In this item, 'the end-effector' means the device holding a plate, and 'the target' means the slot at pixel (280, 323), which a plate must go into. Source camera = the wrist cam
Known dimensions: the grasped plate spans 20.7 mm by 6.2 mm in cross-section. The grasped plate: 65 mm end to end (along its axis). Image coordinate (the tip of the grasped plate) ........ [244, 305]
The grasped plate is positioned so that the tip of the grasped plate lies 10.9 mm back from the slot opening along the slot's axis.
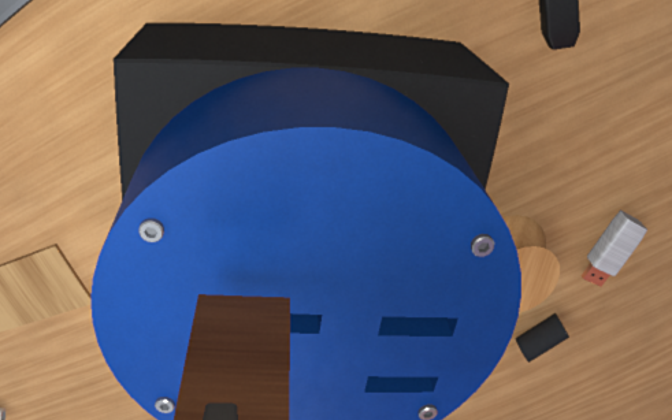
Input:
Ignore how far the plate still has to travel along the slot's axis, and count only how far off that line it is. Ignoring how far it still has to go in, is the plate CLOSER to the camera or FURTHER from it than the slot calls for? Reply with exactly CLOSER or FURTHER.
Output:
CLOSER

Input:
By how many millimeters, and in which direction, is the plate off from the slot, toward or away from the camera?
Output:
14.5 mm toward the camera

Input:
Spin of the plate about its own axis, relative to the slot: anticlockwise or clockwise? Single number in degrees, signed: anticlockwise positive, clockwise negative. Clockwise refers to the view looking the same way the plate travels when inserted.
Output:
+2

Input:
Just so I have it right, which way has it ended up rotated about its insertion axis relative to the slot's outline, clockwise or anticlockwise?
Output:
Anticlockwise

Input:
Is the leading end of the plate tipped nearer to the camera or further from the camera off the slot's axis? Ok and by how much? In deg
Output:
nearer, 1 degree

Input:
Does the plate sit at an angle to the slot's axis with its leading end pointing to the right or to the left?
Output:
right

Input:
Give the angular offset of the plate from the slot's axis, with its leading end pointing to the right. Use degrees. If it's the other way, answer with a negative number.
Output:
+2
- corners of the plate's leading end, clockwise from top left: [198, 293], [290, 296], [289, 317], [199, 314]
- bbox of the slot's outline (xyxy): [238, 311, 322, 334]
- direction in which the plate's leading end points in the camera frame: [0.06, -0.53, 0.84]
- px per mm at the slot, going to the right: 3.9
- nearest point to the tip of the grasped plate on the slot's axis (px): [280, 352]
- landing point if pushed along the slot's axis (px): [245, 277]
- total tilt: 2 degrees
